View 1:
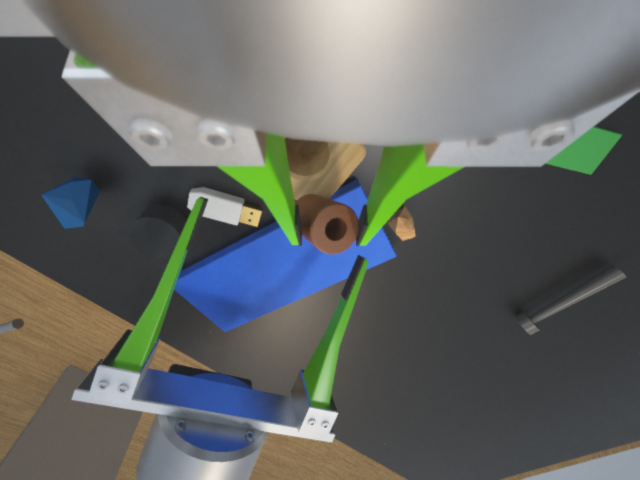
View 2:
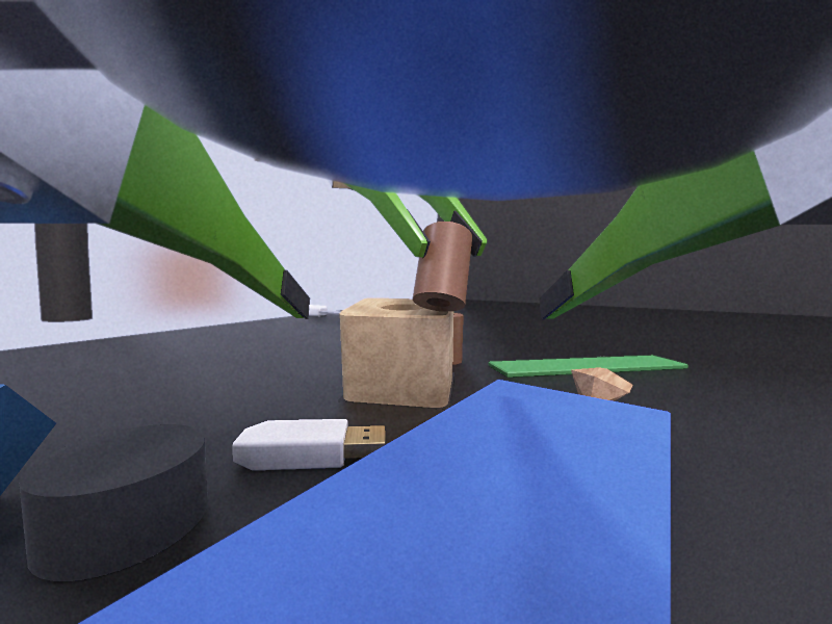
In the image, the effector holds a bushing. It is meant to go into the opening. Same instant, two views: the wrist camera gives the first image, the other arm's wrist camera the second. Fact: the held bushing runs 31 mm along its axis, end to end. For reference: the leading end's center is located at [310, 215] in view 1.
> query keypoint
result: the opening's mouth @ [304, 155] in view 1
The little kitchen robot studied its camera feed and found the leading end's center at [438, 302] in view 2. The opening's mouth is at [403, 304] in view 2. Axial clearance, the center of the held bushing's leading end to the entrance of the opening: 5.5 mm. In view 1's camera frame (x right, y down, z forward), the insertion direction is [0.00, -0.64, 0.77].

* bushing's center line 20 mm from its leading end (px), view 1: [326, 223]
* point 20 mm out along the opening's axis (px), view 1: [302, 176]
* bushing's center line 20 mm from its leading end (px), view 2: [444, 257]
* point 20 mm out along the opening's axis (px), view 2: [403, 261]
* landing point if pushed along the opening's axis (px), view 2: [438, 316]
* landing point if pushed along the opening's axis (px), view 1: [311, 209]
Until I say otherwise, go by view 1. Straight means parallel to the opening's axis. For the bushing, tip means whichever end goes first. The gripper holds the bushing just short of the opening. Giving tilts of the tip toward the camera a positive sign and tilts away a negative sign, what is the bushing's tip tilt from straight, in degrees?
-26°
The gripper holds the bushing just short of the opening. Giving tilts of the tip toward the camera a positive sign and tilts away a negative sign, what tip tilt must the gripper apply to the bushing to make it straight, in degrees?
+26°
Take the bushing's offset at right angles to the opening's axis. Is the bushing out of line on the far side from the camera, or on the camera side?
On the far side from the camera, 28 mm.
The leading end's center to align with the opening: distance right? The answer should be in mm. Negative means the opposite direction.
-5
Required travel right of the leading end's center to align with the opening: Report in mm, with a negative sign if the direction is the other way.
-5
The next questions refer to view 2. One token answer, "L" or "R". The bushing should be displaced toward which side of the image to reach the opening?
L
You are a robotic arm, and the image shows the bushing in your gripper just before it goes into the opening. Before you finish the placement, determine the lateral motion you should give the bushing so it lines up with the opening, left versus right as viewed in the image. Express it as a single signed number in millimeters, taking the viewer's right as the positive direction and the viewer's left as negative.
-15 mm
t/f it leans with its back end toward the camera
false
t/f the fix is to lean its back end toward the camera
true
